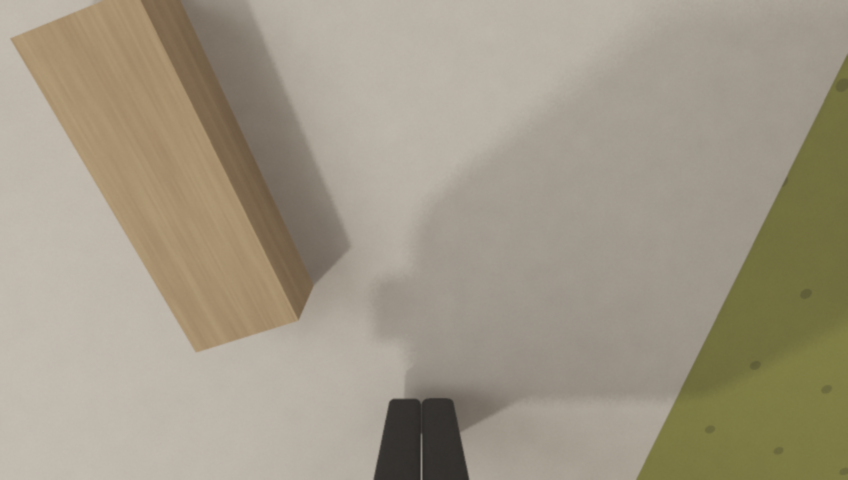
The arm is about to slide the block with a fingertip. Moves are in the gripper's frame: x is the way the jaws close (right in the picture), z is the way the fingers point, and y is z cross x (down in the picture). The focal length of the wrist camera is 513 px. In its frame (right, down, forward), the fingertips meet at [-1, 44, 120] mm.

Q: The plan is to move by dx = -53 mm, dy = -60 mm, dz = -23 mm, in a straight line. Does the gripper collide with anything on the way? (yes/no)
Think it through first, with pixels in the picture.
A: Path of the gripper's tip: [421, 428] to [46, 251]
Height above the table: 5 mm to 35 mm
Nothing is in the way.
Answer: no

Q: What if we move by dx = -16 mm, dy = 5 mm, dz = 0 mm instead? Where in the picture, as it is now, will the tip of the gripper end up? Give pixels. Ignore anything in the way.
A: [354, 442]
